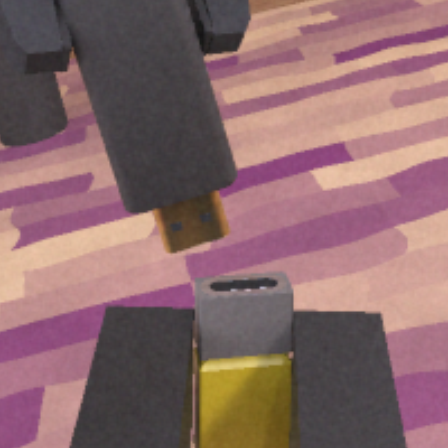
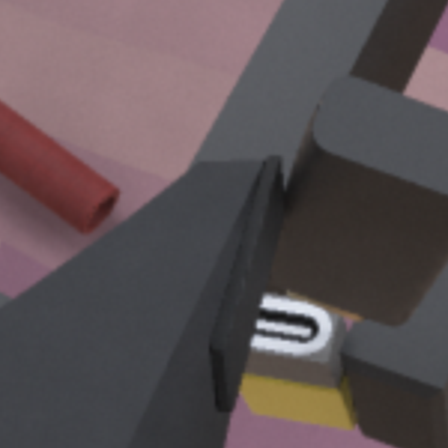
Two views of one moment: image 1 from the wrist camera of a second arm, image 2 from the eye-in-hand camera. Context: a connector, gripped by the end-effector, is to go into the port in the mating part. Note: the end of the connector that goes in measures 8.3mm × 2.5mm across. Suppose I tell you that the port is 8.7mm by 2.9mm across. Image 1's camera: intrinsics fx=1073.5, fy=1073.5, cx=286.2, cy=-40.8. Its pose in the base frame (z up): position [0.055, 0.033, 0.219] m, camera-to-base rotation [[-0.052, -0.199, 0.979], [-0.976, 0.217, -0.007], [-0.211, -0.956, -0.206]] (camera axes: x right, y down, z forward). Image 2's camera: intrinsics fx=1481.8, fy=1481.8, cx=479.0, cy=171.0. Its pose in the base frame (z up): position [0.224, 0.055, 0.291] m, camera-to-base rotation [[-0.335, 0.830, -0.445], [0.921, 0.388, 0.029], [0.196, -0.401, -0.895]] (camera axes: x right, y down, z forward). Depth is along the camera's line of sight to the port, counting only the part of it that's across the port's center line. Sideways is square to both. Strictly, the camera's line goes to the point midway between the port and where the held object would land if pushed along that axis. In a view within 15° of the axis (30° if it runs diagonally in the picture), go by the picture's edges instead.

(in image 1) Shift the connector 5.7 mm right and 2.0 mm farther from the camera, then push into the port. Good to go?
Not yet. Tilt the connector's back end 16° right and 3° farther from the camera, pivoting on its tip. Twist it 5° counterclockwise, as seen from its back end. Then make that move, and push it straight in.

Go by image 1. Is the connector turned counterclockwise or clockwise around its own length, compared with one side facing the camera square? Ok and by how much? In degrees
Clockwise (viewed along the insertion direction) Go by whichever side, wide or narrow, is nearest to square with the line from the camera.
Clockwise, 5°

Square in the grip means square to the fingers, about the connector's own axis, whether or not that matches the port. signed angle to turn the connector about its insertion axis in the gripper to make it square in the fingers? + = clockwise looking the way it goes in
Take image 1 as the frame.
-17°

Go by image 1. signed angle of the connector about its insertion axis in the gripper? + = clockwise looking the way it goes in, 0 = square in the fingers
+17°
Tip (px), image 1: (198, 242)
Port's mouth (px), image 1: (243, 285)
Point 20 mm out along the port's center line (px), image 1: (246, 131)
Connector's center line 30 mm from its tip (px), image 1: (127, 13)
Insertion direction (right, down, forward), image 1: [-0.02, 0.99, 0.15]
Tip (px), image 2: (328, 298)
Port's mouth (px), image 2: (275, 324)
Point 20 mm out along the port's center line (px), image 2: (236, 241)
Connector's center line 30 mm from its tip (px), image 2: (390, 175)
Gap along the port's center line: 6.5 mm
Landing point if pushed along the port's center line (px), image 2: (337, 323)
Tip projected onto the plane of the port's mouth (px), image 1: (197, 292)

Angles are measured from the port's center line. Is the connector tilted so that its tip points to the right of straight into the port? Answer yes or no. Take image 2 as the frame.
no
